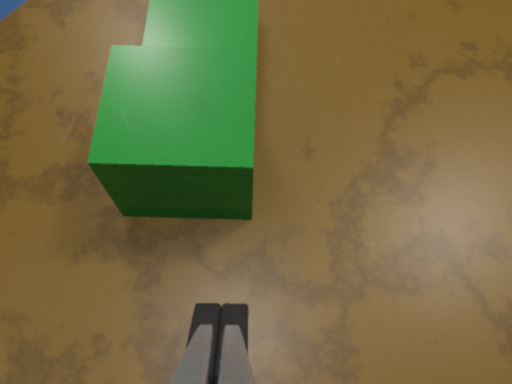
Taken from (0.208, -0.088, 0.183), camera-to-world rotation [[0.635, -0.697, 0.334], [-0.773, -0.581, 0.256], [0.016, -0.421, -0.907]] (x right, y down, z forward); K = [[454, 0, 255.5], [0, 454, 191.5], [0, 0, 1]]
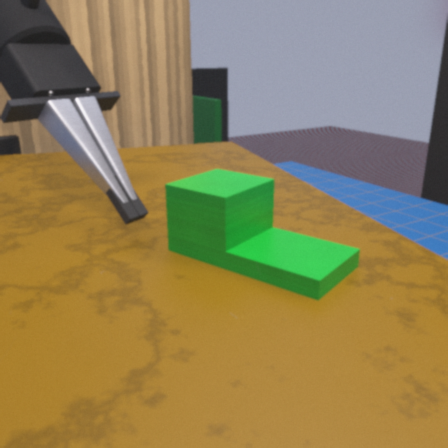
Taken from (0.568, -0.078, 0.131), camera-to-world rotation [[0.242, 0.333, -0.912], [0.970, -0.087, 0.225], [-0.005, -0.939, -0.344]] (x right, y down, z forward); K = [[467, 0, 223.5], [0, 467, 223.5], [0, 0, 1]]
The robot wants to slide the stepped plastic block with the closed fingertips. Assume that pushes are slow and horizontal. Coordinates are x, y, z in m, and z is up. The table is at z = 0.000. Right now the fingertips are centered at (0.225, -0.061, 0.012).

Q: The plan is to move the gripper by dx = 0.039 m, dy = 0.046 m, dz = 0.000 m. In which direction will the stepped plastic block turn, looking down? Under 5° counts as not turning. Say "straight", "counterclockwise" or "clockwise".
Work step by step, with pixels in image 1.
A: The push goes from (221, 313) to (199, 171).
In image 1, it goes mostly up.
The center of mass is at (190, 114). Projected to the push's height, it's at (192, 124).
The push's line passes through the center of mass.
Pushing up, through the center of mass, slides it with almost no turn.
Answer: straight

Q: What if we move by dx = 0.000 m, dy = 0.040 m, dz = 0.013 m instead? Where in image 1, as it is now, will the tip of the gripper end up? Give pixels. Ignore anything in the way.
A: (137, 235)

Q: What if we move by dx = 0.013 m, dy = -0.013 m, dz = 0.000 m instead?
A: (271, 309)
